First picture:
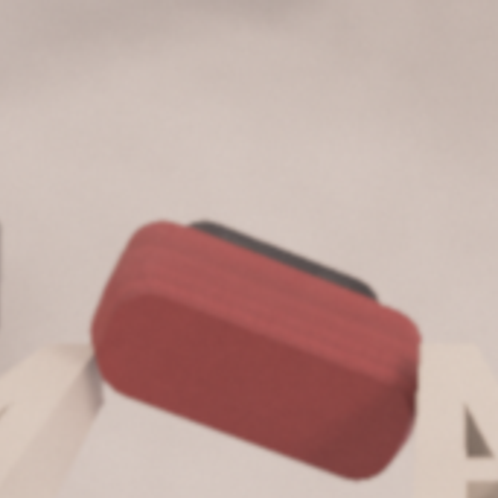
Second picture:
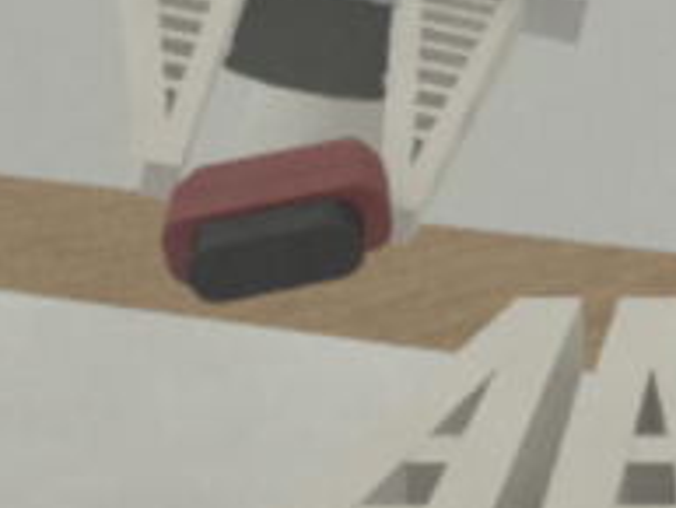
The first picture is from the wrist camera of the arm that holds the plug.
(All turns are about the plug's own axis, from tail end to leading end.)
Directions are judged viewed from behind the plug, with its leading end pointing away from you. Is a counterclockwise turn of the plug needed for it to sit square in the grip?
yes
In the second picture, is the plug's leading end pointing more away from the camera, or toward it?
toward
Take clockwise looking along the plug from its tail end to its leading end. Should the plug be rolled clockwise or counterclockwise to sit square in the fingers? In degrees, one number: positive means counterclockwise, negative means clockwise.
24
